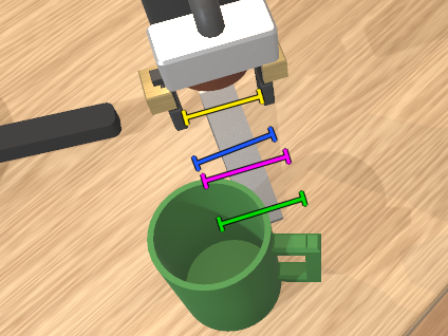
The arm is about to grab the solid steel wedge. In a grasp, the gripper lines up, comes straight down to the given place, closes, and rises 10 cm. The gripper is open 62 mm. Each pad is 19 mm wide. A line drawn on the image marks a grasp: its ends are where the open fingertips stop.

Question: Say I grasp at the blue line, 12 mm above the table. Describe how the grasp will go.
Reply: It's held firmly, and lifts cleanly.
